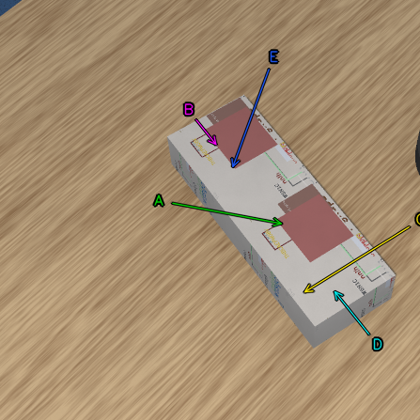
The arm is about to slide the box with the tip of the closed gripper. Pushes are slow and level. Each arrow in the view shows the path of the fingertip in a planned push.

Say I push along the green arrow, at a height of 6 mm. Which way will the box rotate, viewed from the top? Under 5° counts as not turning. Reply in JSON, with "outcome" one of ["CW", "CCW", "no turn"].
{"outcome": "CW"}
